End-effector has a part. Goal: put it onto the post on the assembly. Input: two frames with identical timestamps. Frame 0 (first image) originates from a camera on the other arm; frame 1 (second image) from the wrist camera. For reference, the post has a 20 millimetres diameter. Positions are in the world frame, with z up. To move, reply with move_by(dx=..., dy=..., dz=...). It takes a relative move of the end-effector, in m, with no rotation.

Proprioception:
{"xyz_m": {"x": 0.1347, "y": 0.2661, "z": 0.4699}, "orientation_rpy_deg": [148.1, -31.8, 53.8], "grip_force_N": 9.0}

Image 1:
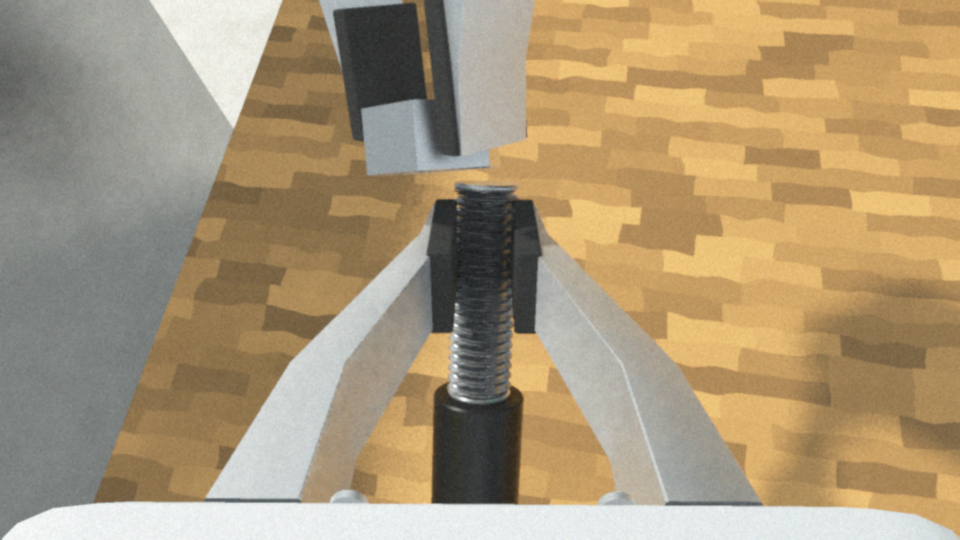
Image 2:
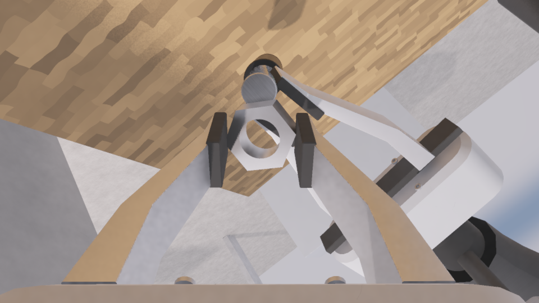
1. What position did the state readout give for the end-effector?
{"x": 0.1347, "y": 0.2661, "z": 0.4699}

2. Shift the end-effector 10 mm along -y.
move_by(dx=0.0000, dy=-0.0100, dz=0.0000)
